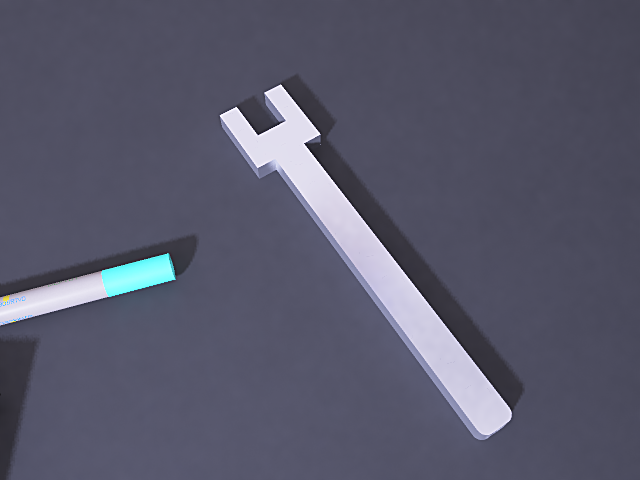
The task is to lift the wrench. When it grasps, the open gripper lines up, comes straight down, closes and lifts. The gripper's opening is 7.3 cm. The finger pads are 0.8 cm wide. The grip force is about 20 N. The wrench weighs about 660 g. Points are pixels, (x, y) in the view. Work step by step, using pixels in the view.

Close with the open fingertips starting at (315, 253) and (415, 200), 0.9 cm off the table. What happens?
Way in: clear.
The fingers overlap it by 0.3 cm from their tips.
Width at the pads: 2.1 cm
Once gripped, the pads press on it head-on.
Weight: about 660 g
Center of mass: (348, 233), 0.3 cm horizontally from the middle of where it's gripped
The pads can hold that.
Answer: It's held firmly, and lifts cleanly.
